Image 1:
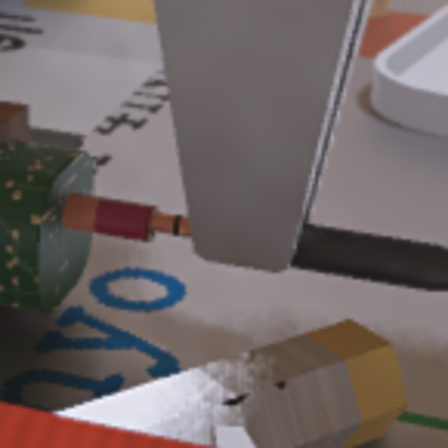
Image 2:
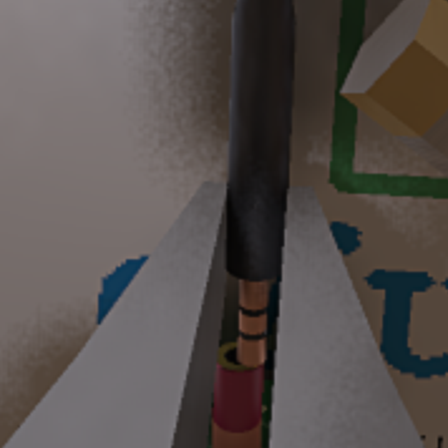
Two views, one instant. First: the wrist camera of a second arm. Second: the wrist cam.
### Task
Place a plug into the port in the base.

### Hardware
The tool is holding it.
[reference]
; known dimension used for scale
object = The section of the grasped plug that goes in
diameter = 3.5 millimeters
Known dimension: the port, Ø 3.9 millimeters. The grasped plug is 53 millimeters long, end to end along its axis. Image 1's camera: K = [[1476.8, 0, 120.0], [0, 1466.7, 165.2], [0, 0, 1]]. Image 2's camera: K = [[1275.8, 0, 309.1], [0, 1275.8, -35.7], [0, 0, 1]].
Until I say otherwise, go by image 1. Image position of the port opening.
(153, 224)

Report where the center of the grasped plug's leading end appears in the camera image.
(151, 221)

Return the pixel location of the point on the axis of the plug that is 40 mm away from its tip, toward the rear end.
(393, 261)

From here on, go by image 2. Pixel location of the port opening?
(239, 356)

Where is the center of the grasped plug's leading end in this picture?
(251, 361)

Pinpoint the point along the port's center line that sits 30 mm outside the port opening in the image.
(246, 144)

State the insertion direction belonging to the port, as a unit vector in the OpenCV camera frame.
[-0.05, 0.95, 0.30]

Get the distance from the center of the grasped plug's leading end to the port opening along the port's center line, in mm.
0.2 mm

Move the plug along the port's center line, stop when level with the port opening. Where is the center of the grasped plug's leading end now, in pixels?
(251, 362)

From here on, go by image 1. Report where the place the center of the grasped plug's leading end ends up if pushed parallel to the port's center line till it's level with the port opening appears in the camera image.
(150, 221)

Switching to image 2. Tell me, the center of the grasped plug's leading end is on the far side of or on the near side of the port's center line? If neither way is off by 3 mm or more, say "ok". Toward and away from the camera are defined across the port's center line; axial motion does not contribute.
ok

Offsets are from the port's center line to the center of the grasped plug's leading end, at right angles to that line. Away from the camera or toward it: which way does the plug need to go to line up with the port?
away
